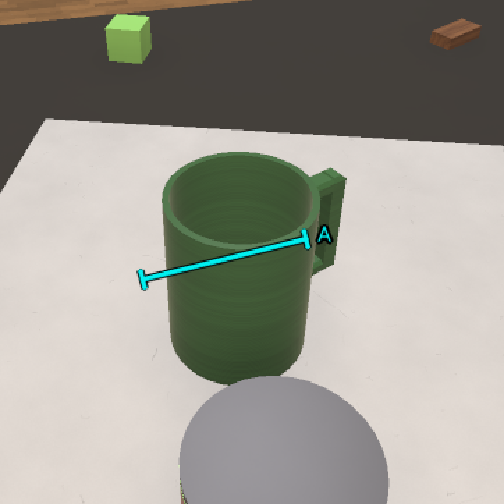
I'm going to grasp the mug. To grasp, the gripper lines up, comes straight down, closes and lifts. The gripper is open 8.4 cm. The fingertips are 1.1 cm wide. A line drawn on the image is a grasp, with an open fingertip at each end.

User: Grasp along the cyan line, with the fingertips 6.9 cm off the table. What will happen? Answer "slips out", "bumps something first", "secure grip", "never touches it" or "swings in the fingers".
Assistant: bumps something first
